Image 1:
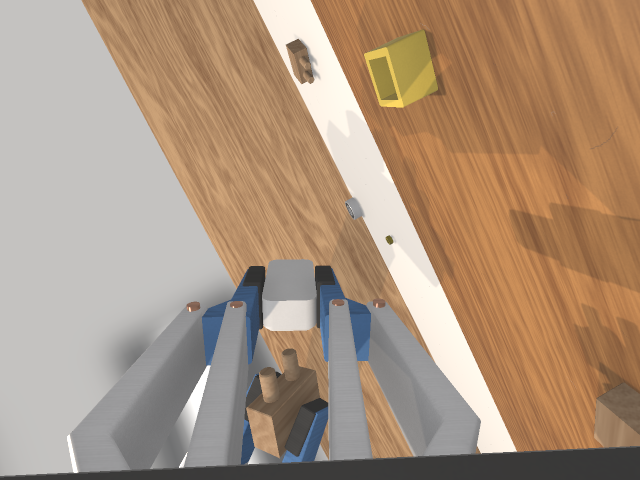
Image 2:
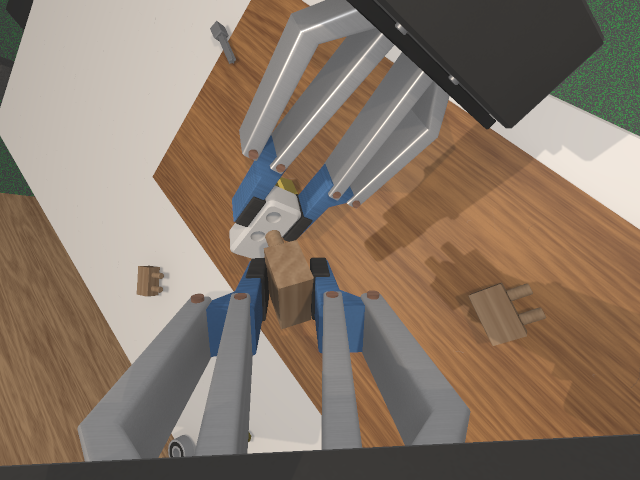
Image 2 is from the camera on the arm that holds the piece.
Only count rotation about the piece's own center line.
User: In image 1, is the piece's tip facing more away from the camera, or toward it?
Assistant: Toward
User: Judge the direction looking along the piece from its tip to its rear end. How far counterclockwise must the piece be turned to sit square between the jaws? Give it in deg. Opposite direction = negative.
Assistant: 0
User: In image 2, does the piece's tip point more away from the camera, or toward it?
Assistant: Away
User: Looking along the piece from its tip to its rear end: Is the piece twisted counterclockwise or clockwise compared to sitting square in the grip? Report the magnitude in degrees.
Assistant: 0°
